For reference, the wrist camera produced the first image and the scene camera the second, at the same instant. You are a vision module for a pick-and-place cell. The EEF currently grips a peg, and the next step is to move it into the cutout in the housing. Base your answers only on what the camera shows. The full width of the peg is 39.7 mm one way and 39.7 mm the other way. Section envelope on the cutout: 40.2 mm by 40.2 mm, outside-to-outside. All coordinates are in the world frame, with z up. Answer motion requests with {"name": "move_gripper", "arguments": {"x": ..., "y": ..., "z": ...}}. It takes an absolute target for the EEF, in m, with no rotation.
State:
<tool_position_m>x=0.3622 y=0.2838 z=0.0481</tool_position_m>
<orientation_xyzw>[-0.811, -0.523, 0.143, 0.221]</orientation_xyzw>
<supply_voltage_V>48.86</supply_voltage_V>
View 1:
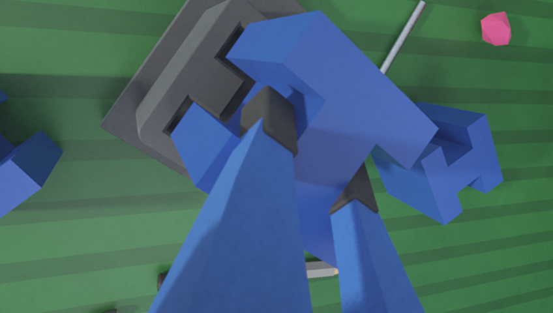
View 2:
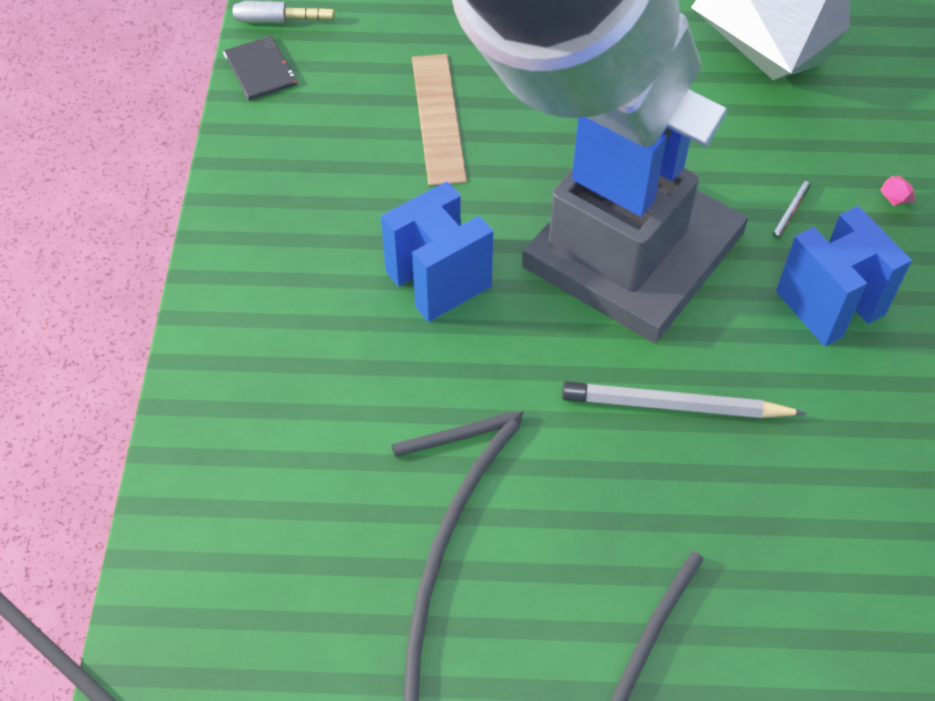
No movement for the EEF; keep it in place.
{"name": "move_gripper", "arguments": {"x": 0.3622, "y": 0.2838, "z": 0.0481}}
